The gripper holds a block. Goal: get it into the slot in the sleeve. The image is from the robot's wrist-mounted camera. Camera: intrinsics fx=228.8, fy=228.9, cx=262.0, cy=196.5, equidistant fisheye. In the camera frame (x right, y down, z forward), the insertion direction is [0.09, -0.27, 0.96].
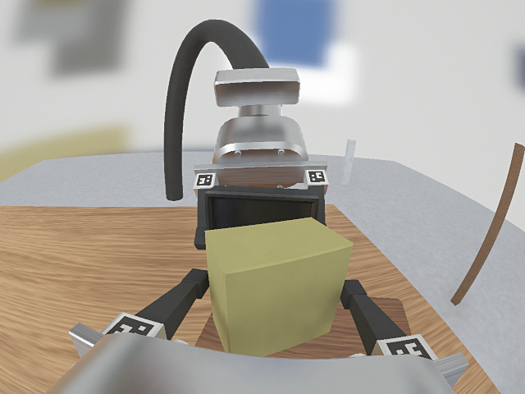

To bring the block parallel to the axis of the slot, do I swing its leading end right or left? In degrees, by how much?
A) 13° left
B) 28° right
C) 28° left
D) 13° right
B
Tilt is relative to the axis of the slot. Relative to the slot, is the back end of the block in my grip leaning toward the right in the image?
Yes
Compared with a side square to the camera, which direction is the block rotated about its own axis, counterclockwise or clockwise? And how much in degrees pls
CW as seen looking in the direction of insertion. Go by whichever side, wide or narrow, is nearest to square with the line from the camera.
30° clockwise
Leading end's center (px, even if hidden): [260, 271]
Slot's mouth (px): [259, 248]
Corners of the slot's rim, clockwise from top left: [210, 199], [312, 204], [302, 288], [216, 281]
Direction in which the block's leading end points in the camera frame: [-0.39, -0.27, 0.88]
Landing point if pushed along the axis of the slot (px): [264, 249]
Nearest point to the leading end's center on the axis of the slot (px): [254, 270]
